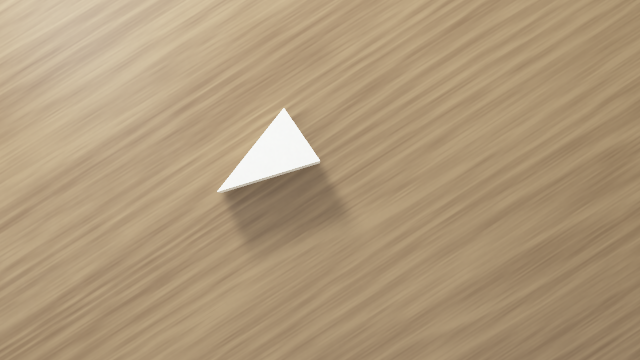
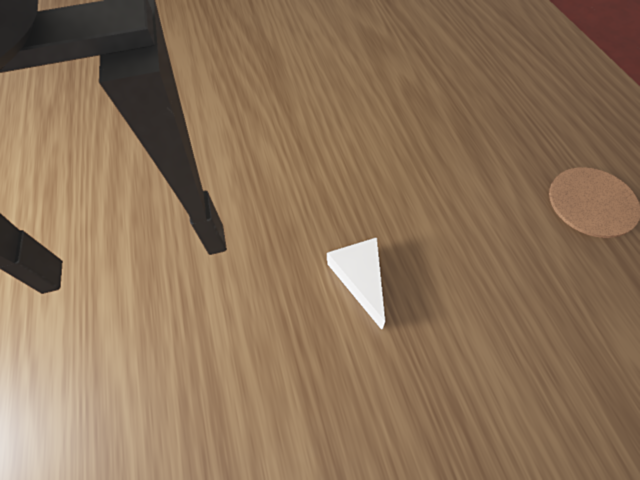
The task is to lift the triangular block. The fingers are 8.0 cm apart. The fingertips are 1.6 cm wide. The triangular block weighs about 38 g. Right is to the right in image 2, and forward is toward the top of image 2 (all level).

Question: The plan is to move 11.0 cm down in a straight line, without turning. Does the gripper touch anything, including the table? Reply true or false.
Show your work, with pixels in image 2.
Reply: Path of the gripper's tip: (135, 257) to (194, 320)
Height above the table: 15.1 cm to 4.1 cm
Nothing is in the way.
Answer: false
